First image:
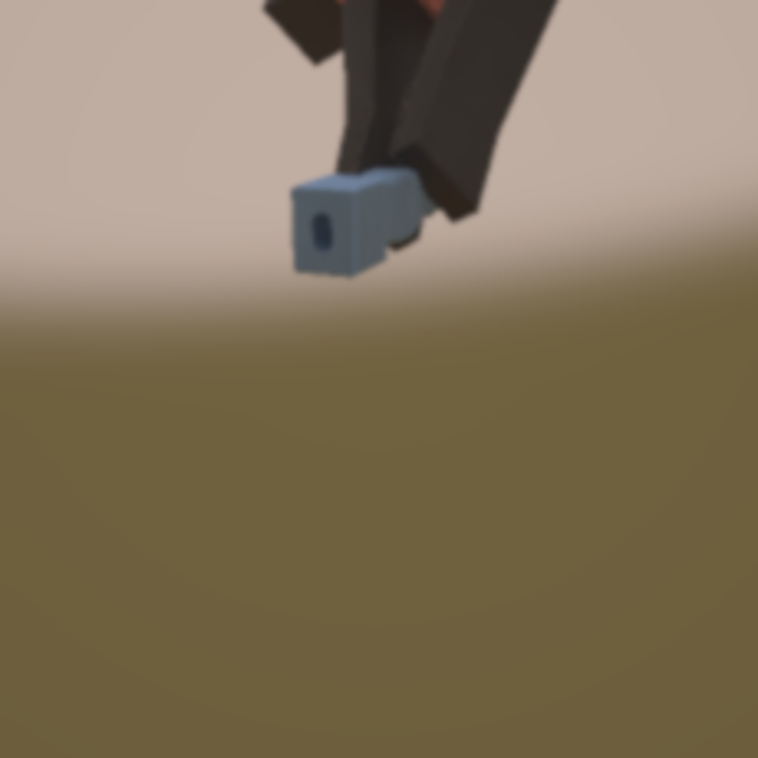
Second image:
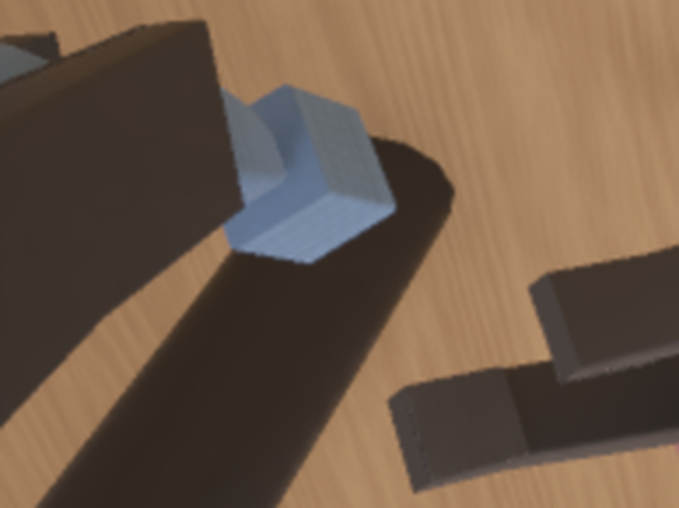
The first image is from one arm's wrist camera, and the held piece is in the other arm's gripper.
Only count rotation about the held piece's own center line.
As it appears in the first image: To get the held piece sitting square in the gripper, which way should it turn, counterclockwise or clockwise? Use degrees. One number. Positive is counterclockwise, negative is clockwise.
27.6
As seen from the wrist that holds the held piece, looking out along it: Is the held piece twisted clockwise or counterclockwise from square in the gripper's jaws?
Counterclockwise
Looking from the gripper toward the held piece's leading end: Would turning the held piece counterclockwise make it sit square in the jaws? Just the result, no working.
No
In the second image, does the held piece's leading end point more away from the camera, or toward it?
Away
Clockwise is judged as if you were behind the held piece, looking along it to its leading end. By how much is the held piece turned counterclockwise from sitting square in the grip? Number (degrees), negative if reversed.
27.6
